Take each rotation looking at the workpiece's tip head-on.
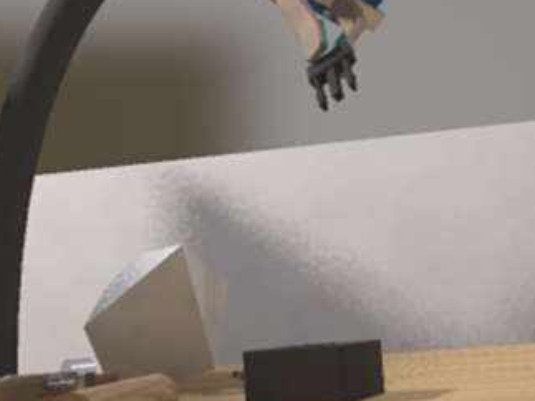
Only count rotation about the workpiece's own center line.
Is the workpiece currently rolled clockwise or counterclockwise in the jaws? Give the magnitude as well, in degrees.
19 degrees clockwise

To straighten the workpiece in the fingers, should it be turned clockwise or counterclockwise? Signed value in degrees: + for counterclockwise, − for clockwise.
19
